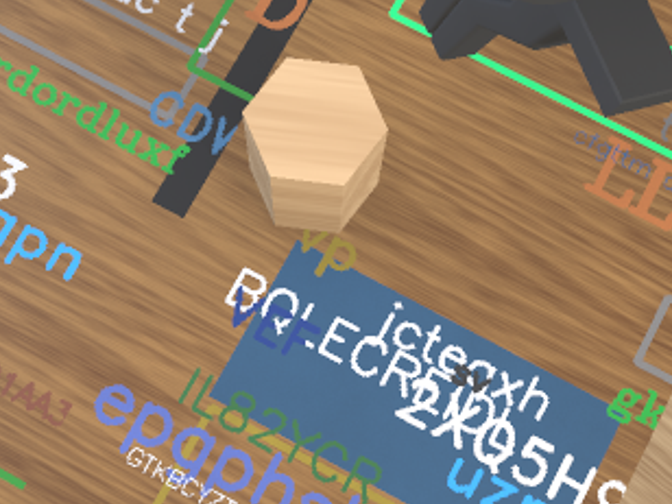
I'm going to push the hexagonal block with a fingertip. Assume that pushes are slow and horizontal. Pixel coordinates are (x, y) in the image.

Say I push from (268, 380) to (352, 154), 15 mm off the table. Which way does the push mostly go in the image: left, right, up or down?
up

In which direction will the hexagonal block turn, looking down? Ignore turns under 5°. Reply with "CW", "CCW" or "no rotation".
CCW
